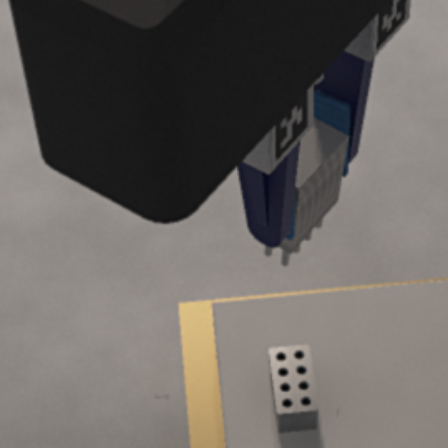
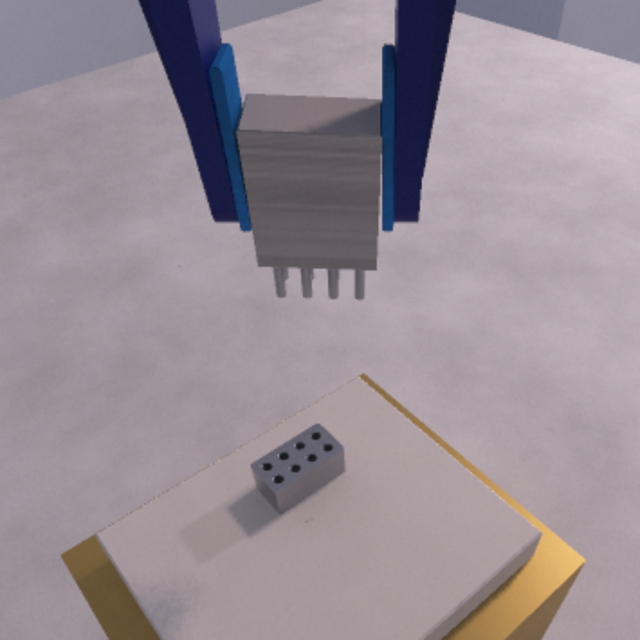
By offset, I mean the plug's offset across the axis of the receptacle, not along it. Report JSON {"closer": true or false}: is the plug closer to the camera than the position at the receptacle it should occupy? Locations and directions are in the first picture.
{"closer": false}
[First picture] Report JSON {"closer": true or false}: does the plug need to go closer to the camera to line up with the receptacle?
{"closer": true}
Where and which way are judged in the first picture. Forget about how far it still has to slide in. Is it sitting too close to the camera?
No
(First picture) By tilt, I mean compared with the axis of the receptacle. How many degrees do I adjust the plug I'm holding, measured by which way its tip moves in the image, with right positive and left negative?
5°
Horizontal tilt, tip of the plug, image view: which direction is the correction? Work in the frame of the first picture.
Right
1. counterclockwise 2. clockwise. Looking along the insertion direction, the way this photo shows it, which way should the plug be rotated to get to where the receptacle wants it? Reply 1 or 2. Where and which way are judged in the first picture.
1
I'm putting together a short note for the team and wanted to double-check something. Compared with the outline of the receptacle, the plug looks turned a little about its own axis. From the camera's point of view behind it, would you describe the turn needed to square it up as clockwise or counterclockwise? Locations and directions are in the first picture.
Counterclockwise
